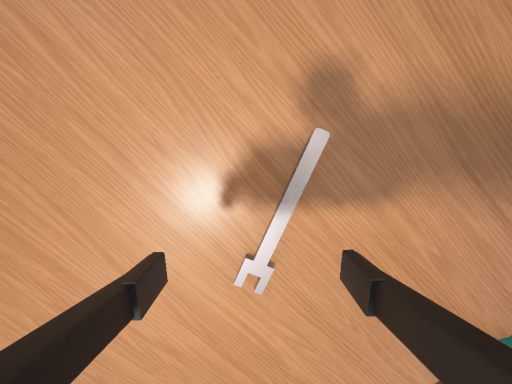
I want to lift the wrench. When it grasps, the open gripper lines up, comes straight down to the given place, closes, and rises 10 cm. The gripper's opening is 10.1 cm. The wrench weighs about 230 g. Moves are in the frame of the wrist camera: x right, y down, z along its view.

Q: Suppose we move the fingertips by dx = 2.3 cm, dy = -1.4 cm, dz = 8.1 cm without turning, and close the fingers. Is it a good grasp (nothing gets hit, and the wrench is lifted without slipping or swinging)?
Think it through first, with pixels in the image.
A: Open fingertips: (228, 220) and (325, 219)
Their height above the table: 0.6 cm
Way in: clear.
The fingers overlap it by 0.3 cm from their tips.
Width at the pads: 2.3 cm
Once gripped, the pads press on it head-on.
Weight: about 230 g
Center of mass: (278, 222), 0.4 cm horizontally from the middle of where it's gripped
The pads can hold that.
Answer: Yes.
